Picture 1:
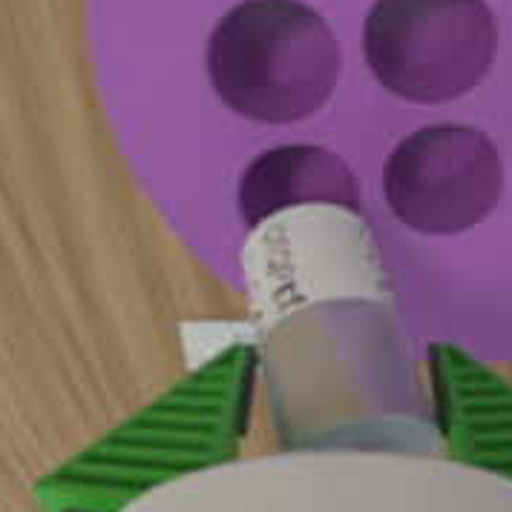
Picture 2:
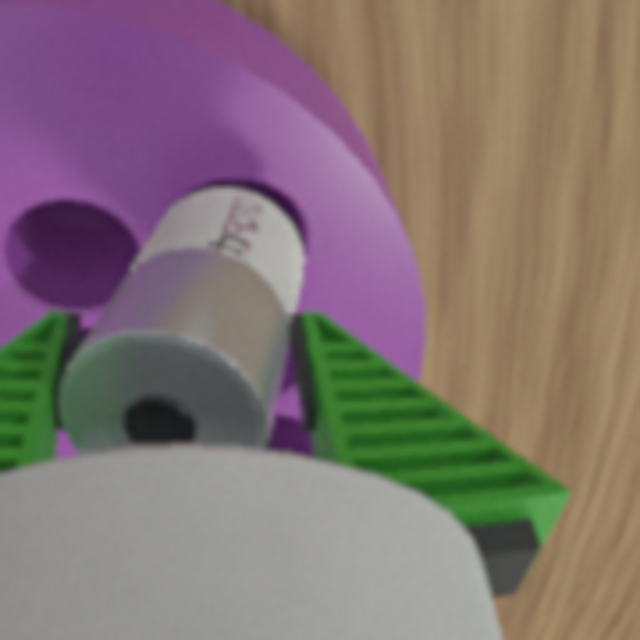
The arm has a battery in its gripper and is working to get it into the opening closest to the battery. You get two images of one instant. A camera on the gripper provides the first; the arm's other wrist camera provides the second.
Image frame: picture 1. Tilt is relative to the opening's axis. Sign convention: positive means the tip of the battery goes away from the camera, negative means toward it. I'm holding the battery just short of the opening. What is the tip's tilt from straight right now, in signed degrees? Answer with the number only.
-10
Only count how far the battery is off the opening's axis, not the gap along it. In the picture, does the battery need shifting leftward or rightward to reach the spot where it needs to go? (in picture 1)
It needs shifting leftward.
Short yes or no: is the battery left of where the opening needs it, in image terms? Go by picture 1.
No
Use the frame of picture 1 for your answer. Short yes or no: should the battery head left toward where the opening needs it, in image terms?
Yes
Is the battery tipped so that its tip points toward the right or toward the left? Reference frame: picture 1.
Its tip points toward the left.
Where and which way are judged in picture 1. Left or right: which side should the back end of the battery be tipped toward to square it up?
Left
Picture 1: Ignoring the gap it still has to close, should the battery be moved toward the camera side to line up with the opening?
Yes
